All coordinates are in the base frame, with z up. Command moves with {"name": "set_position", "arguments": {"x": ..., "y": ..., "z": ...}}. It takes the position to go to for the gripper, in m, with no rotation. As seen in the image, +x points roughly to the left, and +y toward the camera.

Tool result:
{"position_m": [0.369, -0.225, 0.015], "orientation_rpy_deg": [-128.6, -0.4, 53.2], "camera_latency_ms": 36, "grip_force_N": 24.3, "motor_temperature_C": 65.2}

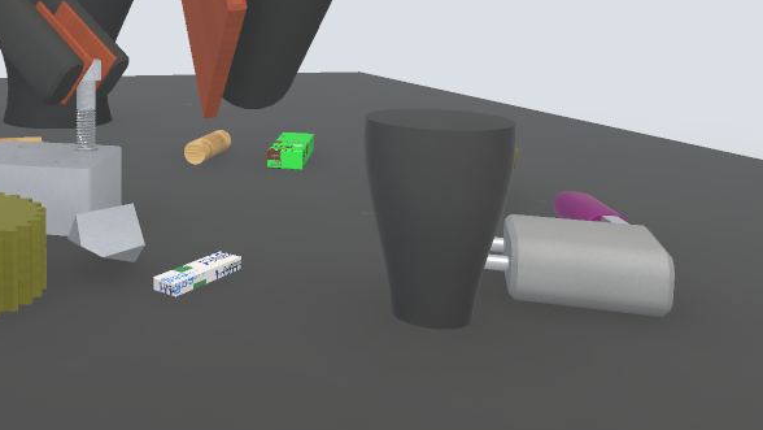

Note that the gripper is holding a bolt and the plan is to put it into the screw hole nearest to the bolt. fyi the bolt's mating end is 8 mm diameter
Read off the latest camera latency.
36 ms
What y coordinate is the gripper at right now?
-0.225 m
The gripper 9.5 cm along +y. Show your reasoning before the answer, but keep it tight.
Now at [0.369, -0.225, 0.015]
Move by [0.000, 0.095, 0.000]
x: 0.369 + 0.000 = 0.369
y: -0.225 + 0.095 = -0.130
z: 0.015 + 0.000 = 0.015
=> {"name": "set_position", "arguments": {"x": 0.369, "y": -0.130, "z": 0.015}}
